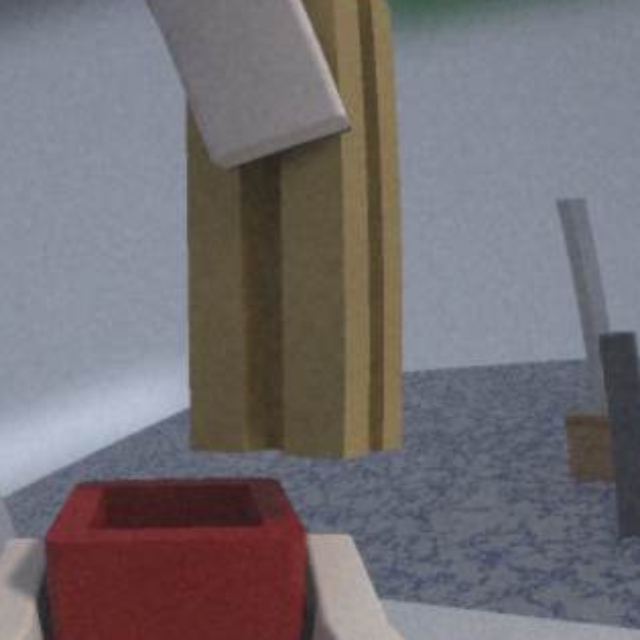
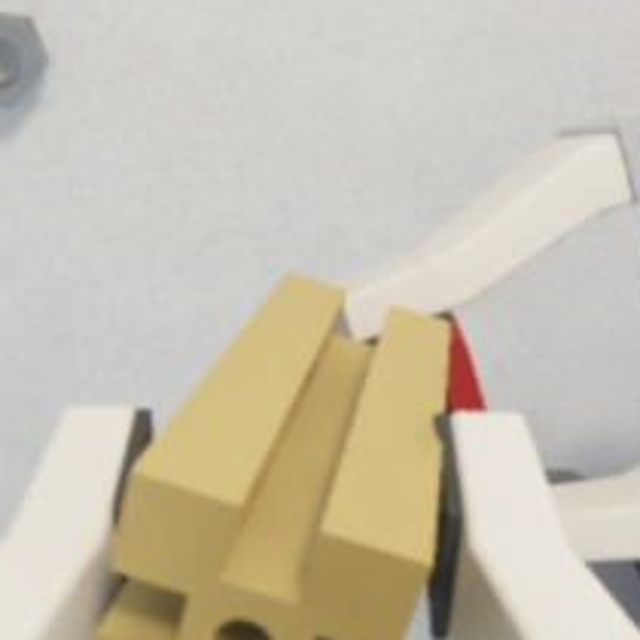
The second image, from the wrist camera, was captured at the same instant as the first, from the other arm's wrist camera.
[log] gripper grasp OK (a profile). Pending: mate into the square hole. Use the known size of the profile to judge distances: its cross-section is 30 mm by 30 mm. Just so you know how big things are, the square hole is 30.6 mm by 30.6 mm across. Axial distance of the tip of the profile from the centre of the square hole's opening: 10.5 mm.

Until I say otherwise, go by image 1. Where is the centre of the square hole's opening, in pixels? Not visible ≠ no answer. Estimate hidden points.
x=176, y=504
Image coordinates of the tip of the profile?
x=301, y=448
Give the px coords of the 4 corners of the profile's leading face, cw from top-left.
x=190, y=451, x=268, y=439, x=401, y=447, x=344, y=459
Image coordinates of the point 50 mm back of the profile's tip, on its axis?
x=298, y=188
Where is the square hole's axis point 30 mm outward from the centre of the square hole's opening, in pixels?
x=172, y=345
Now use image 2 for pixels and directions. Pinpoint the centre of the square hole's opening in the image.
x=388, y=470
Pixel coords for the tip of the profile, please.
x=345, y=373
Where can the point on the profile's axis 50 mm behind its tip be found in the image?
x=305, y=477
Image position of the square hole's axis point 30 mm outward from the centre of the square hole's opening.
x=392, y=530
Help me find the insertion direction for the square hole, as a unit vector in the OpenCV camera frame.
[-0.01, -0.36, 0.93]
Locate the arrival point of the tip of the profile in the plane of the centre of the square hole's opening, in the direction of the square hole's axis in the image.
x=345, y=359
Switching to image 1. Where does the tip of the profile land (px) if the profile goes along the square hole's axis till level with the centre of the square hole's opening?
x=299, y=501
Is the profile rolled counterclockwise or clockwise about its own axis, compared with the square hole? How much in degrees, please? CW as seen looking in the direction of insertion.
clockwise, 34.6°
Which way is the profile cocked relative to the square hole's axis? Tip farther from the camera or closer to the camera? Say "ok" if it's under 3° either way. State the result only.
closer
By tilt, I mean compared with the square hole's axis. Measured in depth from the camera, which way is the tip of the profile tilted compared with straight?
Toward the camera
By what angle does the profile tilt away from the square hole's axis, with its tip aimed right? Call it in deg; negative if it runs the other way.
0.5
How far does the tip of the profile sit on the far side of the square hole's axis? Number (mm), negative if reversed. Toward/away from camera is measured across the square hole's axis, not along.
2.7
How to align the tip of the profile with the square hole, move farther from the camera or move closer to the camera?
closer
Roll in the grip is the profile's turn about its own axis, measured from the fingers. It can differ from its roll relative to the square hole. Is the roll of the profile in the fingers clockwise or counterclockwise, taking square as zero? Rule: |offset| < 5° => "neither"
clockwise
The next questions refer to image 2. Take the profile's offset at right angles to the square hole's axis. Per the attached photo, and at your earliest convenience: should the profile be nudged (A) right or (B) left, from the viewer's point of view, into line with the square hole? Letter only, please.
A
